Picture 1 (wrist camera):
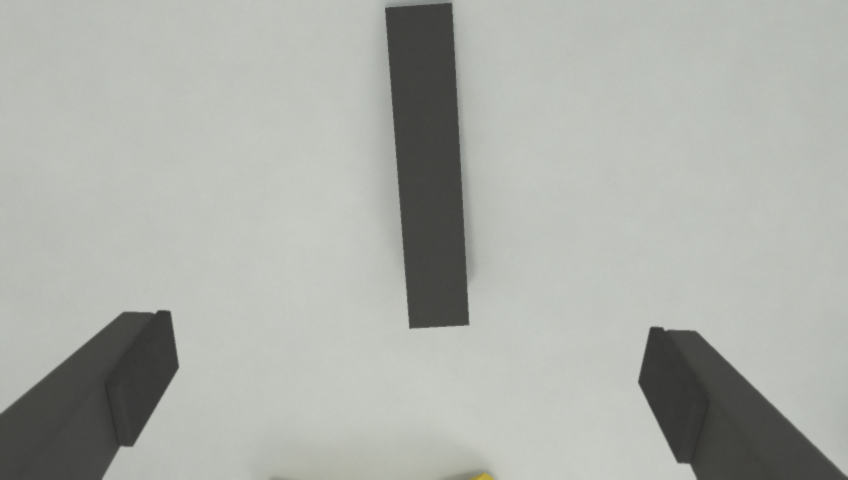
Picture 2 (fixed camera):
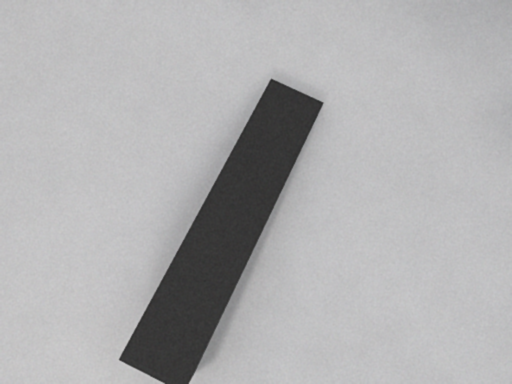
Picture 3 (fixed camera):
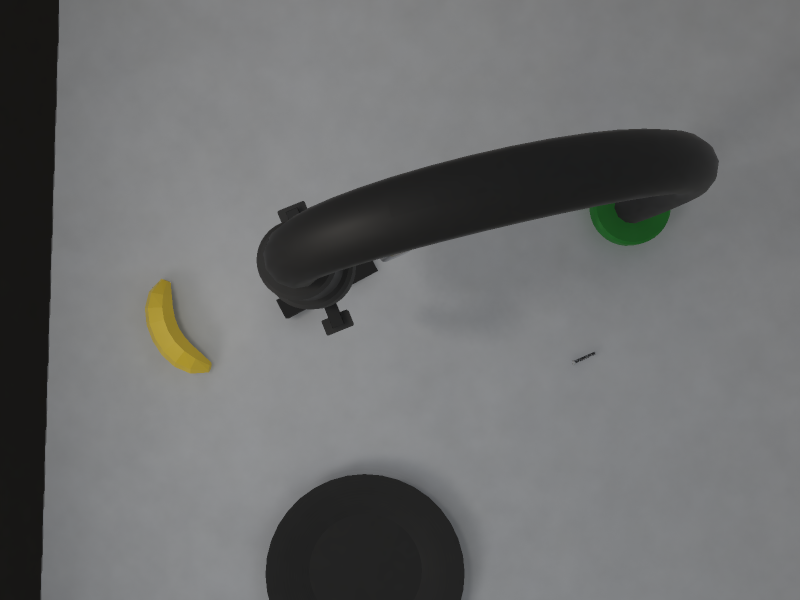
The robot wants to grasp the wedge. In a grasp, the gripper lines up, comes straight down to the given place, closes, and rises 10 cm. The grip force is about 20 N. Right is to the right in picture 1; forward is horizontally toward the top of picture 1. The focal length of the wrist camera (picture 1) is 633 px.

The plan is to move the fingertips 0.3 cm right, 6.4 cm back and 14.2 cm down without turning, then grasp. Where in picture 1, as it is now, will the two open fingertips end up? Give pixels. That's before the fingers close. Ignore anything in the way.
[328, 277] and [525, 284]

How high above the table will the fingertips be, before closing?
0.5 cm

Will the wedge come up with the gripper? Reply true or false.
true

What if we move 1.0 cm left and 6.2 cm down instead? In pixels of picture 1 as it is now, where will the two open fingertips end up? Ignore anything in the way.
[222, 208] and [535, 220]

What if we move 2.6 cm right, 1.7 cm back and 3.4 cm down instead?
[347, 318] and [696, 330]
